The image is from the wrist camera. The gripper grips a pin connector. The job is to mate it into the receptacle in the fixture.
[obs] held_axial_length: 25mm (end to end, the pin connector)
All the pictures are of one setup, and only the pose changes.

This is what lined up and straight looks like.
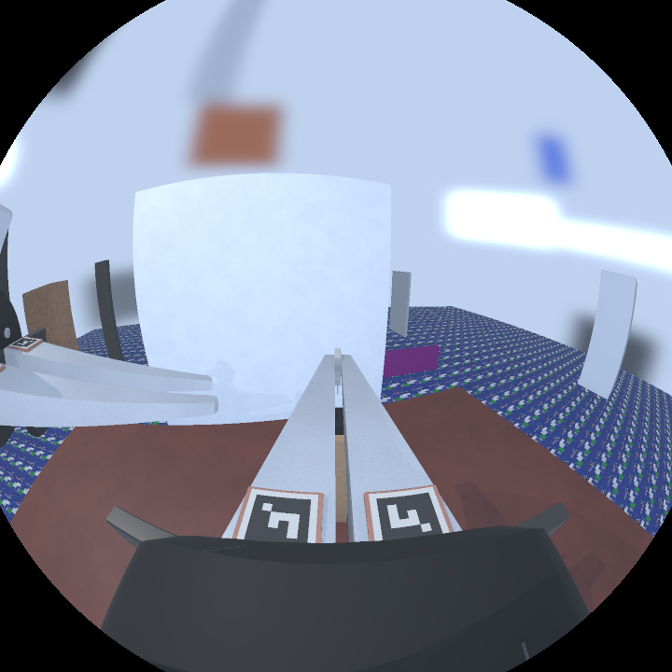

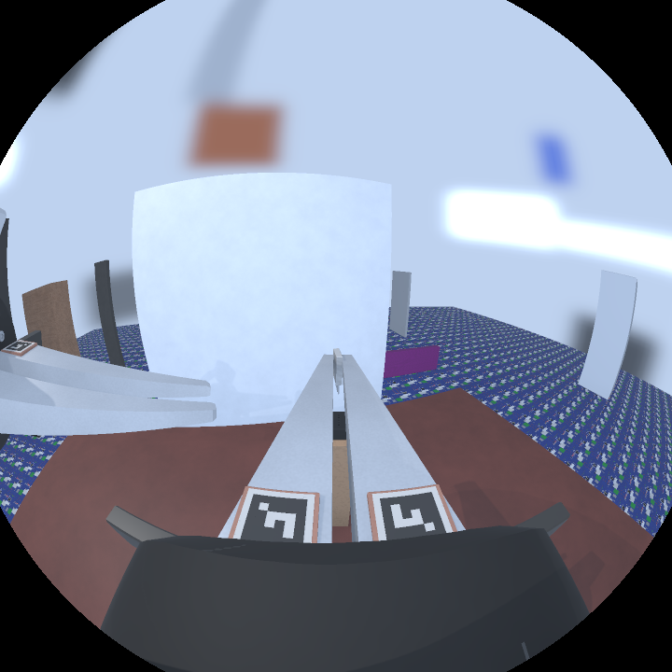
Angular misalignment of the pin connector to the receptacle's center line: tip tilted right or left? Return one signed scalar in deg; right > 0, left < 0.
-0.3
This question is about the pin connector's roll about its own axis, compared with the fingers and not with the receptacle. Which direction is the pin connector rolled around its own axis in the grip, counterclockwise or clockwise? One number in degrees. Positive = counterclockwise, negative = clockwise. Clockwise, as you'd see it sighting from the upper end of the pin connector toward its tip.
7.6
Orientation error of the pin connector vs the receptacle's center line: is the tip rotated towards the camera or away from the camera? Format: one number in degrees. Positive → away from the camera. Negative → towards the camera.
0.1
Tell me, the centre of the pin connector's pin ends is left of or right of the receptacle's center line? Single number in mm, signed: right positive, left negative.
-1.5
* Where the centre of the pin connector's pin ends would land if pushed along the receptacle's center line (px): (336, 415)
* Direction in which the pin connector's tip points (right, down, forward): [-0.02, 0.95, 0.30]

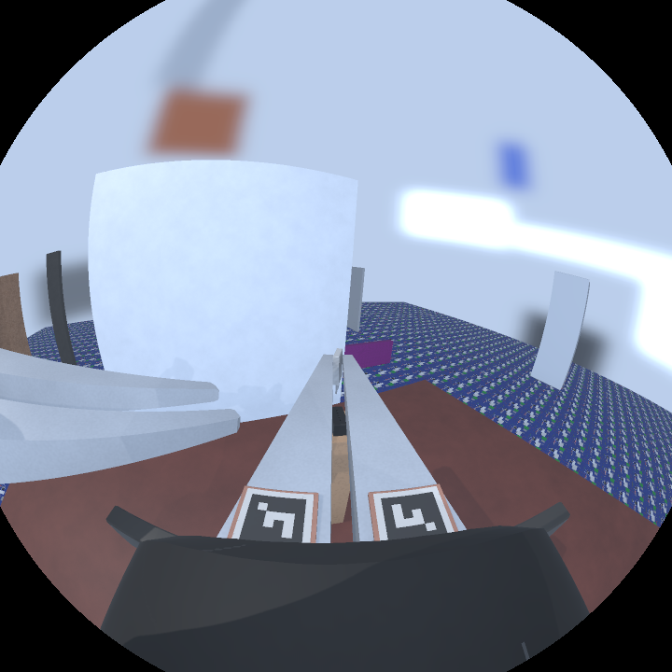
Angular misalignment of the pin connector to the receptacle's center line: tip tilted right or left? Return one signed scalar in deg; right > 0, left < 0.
3.5
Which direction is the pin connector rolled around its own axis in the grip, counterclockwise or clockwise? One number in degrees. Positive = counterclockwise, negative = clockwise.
-9.9
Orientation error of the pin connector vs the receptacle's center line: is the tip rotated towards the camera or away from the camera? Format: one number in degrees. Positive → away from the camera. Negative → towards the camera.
-0.6
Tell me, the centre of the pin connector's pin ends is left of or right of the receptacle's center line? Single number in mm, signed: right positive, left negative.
-2.1
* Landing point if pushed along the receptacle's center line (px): (335, 408)
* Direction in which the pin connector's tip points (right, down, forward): [-0.01, 0.95, 0.30]

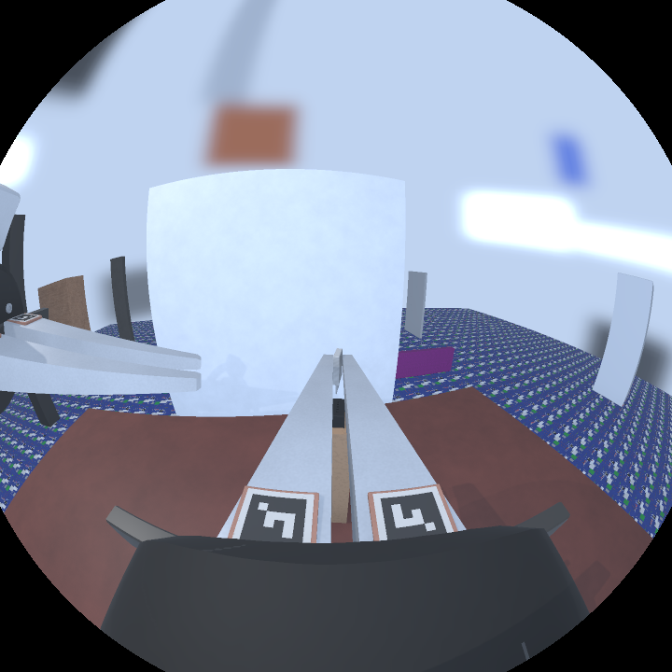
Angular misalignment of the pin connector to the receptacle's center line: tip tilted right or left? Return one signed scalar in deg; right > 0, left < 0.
0.0
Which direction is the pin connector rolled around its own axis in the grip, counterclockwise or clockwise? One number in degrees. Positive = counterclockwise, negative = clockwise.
-9.1
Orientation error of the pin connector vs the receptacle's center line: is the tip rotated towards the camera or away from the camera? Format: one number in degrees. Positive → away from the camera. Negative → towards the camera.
0.0
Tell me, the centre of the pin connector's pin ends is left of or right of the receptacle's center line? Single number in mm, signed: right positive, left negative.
-0.4
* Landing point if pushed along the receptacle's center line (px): (337, 401)
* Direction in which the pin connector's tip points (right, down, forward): [-0.01, 0.95, 0.30]

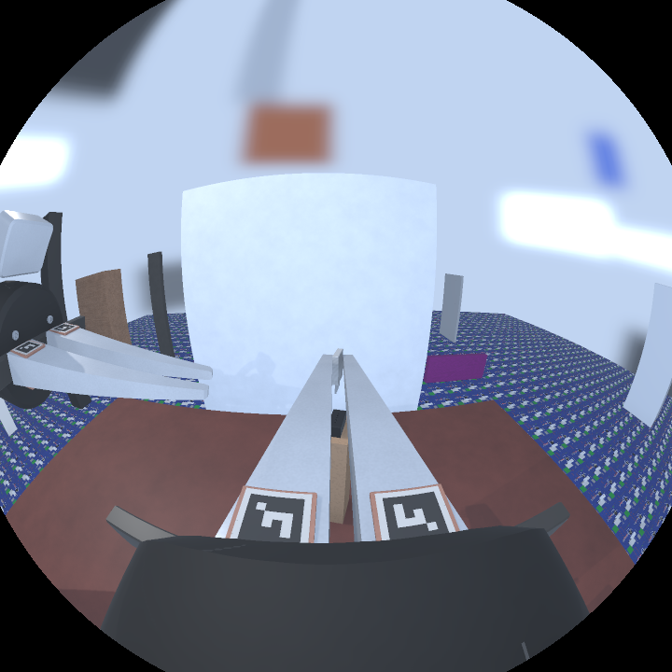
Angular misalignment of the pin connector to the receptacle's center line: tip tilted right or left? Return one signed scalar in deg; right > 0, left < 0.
-0.1
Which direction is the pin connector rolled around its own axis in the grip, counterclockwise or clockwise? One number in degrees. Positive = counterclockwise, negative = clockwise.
-13.2
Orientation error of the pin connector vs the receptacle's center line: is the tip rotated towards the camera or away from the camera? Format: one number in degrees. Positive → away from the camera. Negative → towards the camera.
-0.4
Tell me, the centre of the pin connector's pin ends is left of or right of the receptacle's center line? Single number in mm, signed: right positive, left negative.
0.1
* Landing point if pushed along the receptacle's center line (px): (337, 417)
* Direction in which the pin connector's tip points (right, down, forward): [-0.01, 0.95, 0.30]

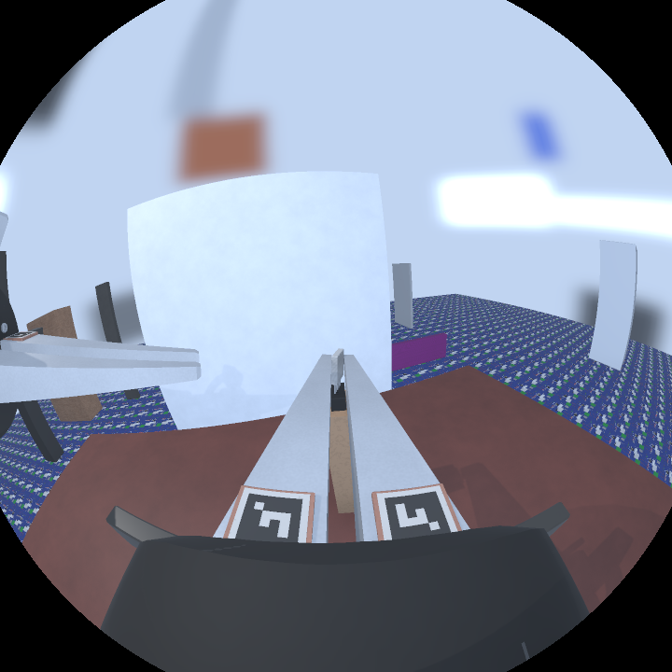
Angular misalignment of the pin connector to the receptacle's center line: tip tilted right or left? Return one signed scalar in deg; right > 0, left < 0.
-6.0
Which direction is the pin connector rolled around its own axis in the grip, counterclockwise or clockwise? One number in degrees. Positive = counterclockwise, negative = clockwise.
-17.1
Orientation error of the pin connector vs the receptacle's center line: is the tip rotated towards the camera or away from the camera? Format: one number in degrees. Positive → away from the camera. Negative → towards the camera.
0.4
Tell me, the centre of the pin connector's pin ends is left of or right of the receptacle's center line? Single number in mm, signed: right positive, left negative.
0.0
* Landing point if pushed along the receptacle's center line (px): (337, 390)
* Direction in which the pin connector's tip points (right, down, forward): [-0.01, 0.95, 0.30]

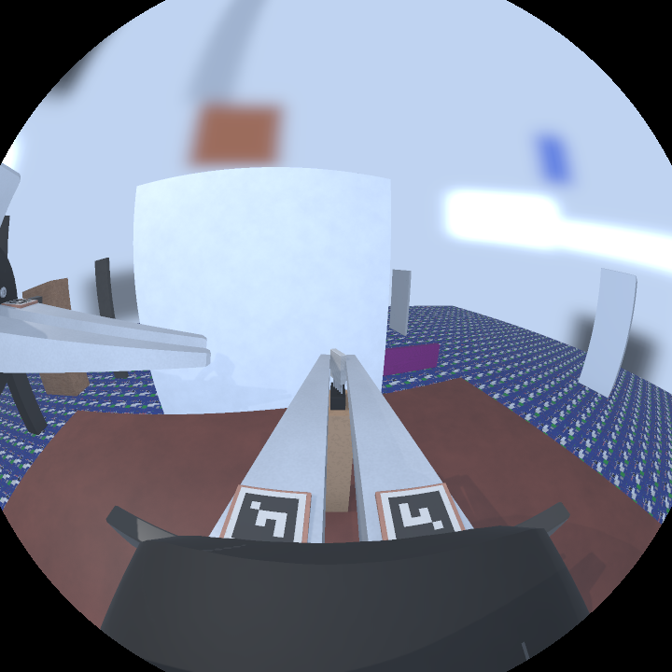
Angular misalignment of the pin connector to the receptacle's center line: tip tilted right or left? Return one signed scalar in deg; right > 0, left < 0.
0.3
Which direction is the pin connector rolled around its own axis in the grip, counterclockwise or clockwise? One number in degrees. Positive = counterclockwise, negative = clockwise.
25.9
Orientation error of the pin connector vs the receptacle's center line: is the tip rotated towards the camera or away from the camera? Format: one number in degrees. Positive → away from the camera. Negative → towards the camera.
-2.5
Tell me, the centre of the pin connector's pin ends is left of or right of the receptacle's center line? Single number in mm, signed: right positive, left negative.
0.0
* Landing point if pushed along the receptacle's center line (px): (337, 391)
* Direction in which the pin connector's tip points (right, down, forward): [-0.01, 0.97, 0.25]

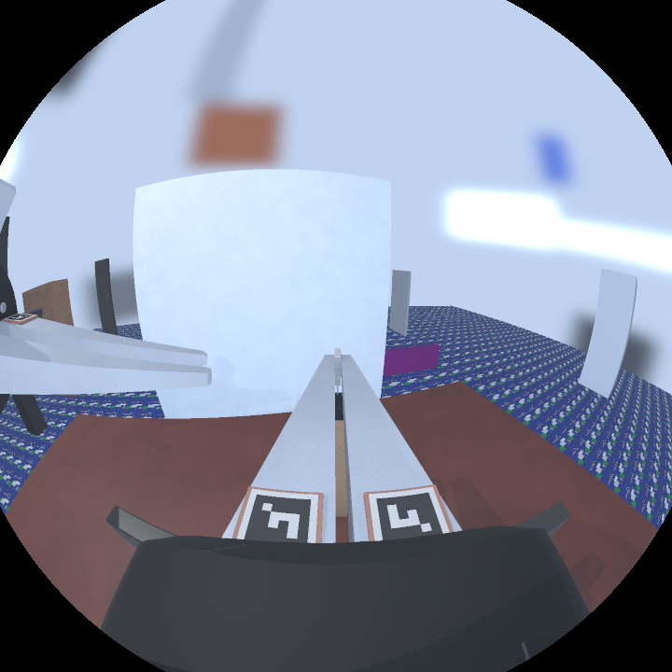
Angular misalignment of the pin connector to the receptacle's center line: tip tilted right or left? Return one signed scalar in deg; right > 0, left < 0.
0.0
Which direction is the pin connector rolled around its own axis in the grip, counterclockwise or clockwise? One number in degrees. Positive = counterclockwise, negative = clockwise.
0.0
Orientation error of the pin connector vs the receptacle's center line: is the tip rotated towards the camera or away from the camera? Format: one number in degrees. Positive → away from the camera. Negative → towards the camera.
0.0
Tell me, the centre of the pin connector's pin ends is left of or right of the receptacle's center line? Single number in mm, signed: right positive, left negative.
0.0
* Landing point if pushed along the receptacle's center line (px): (337, 399)
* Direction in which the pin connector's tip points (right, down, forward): [-0.01, 0.96, 0.30]
